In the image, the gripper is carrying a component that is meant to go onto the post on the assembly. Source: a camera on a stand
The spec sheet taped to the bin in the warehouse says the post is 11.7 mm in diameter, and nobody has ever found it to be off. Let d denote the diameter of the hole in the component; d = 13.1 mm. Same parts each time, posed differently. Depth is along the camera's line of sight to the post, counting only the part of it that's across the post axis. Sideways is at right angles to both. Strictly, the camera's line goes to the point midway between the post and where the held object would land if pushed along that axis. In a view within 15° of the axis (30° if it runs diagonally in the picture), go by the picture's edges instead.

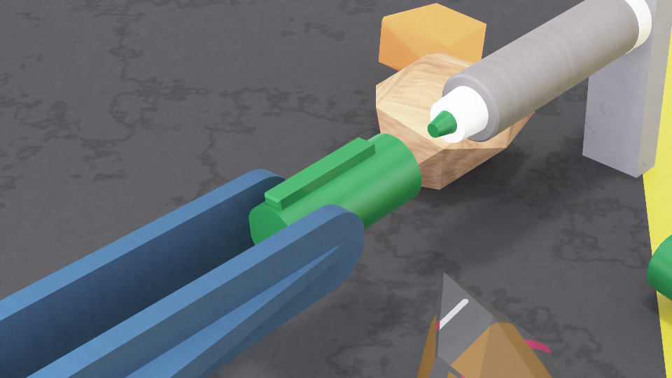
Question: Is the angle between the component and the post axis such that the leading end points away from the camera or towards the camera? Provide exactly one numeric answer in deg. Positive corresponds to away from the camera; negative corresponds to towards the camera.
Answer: -3
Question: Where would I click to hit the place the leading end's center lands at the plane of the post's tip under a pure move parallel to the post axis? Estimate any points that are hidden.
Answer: (426, 147)

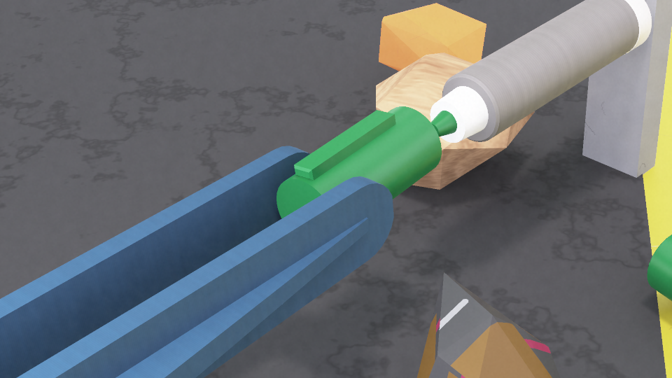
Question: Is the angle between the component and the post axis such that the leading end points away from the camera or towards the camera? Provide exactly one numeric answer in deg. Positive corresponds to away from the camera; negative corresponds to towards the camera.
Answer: 3
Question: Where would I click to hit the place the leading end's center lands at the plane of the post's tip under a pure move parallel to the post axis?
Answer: (426, 130)

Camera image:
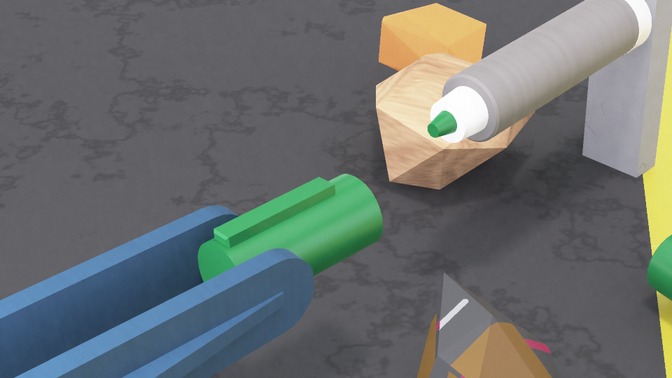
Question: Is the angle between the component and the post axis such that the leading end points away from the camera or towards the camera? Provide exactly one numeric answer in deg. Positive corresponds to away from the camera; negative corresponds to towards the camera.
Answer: -3
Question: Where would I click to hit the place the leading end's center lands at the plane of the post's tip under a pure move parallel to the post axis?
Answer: (437, 158)

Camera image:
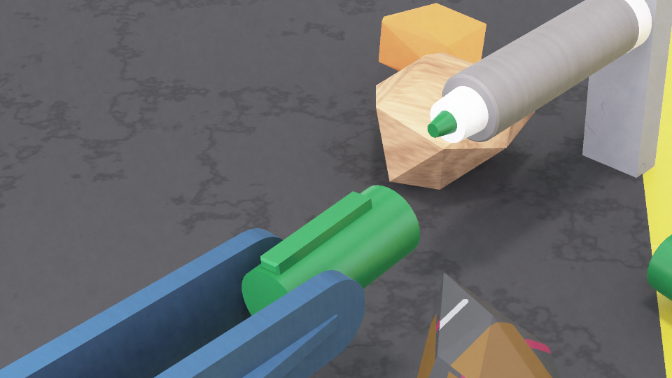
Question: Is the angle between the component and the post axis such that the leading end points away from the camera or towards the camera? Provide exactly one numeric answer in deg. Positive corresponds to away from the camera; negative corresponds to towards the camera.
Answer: 1
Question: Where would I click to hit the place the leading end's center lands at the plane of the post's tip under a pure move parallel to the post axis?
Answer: (465, 170)

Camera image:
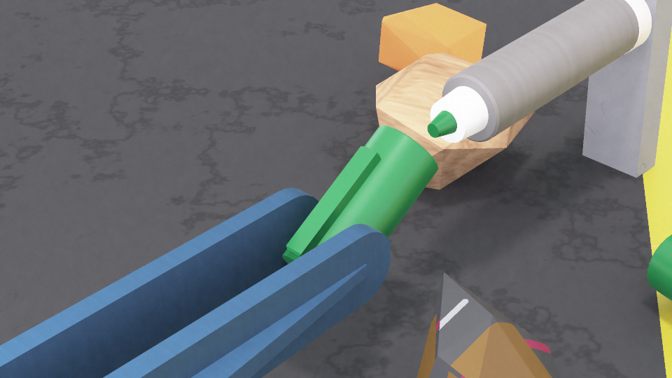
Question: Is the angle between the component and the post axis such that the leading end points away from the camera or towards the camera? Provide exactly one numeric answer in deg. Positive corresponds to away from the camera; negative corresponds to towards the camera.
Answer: -23
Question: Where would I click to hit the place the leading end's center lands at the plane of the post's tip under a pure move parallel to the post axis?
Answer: (428, 135)

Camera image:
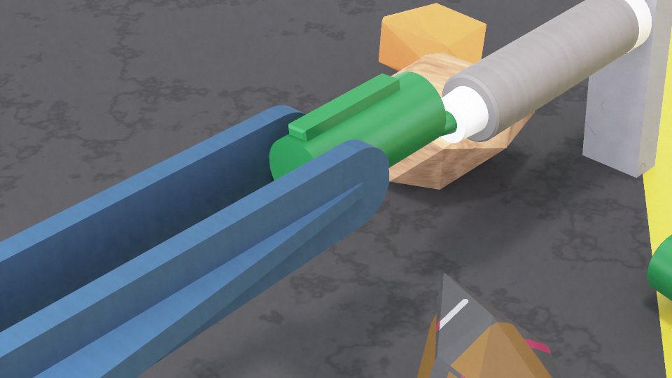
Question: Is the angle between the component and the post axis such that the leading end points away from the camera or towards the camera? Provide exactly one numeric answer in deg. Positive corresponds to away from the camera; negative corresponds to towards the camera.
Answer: 0
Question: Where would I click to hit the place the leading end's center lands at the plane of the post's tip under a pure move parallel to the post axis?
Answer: (439, 93)

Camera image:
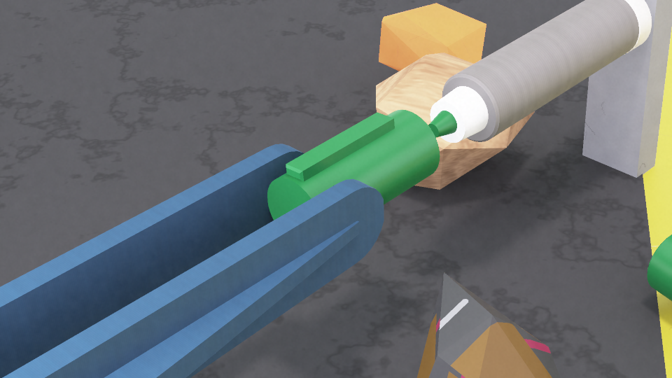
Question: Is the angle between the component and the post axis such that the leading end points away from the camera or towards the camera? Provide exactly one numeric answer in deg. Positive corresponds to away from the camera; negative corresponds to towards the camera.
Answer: 0
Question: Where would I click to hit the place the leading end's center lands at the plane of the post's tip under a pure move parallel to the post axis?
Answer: (432, 130)

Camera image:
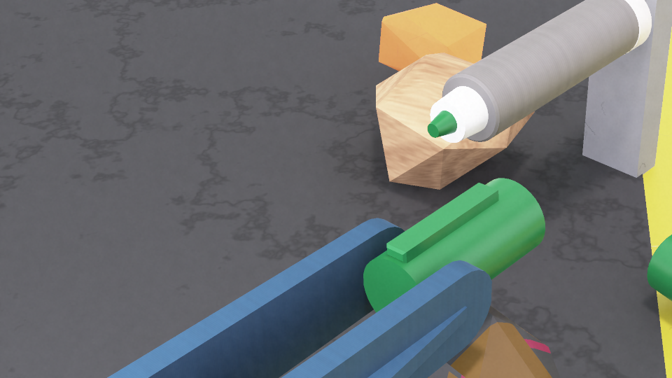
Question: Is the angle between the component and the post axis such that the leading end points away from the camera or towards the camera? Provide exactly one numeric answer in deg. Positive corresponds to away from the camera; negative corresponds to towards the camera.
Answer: 0
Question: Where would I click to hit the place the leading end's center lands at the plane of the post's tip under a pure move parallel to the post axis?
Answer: (547, 190)
